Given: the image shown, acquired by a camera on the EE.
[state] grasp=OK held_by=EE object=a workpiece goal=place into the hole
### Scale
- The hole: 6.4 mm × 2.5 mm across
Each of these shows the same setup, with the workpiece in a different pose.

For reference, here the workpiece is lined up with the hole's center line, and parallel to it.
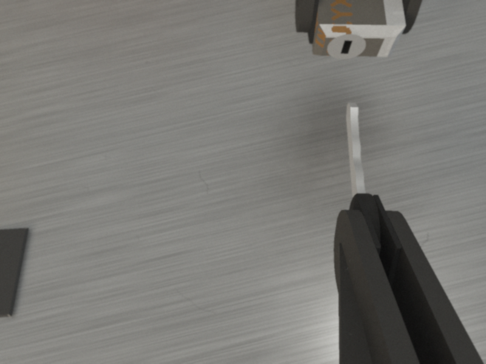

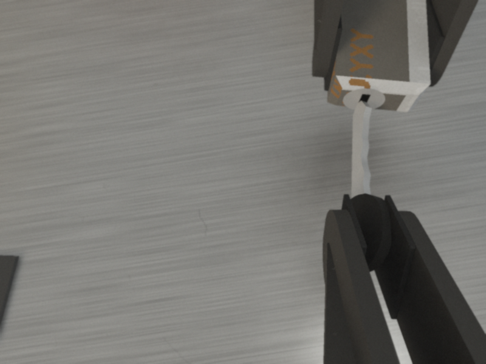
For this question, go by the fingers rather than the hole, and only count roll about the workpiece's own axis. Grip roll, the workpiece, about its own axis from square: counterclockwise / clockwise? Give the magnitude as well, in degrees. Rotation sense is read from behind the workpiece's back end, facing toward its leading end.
clockwise, 24.0°
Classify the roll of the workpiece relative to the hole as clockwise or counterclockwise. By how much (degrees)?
clockwise, 24.0°
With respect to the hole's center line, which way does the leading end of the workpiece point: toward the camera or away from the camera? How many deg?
0.0°
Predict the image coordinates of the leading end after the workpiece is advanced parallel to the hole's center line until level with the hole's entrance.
(362, 102)
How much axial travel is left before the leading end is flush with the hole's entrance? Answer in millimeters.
0.1 mm

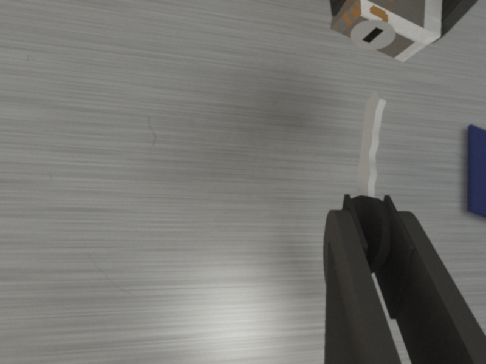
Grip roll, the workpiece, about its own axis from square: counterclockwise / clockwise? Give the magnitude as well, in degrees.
clockwise, 22.3°
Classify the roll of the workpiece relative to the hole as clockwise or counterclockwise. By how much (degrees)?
clockwise, 2.0°
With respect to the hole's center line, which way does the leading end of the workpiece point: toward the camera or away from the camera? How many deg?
toward, 11.6°
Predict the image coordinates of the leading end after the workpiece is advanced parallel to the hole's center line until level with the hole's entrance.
(380, 53)
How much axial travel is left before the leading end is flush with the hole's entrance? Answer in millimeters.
13.6 mm

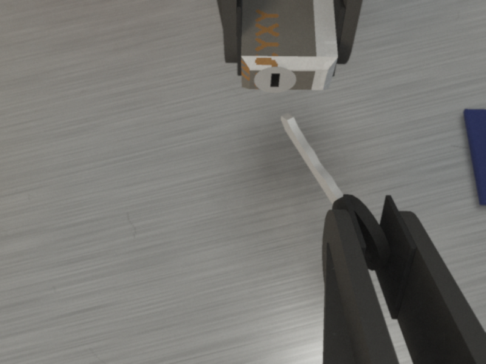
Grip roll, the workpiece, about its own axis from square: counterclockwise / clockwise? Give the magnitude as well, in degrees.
clockwise, 0.1°
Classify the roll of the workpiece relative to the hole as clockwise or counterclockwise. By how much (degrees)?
clockwise, 0.1°
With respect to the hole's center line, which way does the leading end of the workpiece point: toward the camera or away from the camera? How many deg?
toward, 5.0°
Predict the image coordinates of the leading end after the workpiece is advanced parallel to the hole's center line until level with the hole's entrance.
(283, 95)
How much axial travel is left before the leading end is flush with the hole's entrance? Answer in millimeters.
7.2 mm

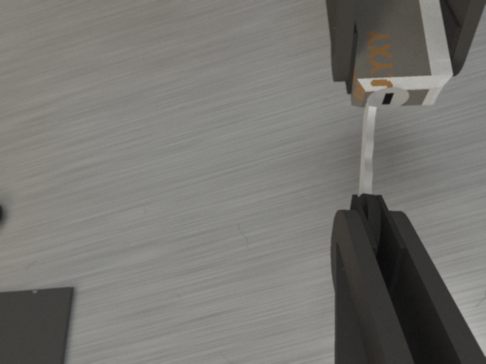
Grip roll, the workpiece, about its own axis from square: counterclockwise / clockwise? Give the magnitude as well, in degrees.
clockwise, 0.4°
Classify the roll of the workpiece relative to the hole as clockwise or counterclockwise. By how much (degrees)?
clockwise, 6.5°
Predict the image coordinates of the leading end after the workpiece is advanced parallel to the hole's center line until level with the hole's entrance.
(369, 98)
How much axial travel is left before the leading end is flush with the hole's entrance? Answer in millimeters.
1.8 mm

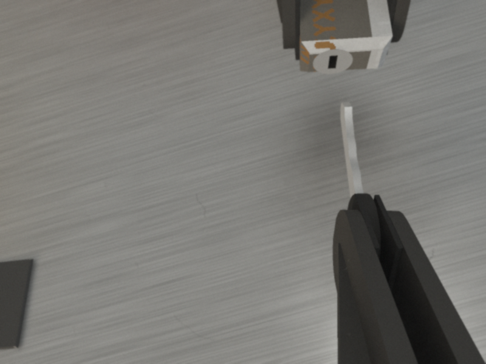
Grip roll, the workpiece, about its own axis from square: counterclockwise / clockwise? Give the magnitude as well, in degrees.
0.0°
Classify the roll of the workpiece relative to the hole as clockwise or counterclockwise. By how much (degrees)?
clockwise, 5.3°
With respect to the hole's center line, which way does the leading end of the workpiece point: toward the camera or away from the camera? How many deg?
toward, 0.6°
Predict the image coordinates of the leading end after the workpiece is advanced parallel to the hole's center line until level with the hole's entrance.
(341, 66)
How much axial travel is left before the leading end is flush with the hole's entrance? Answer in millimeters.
13.8 mm
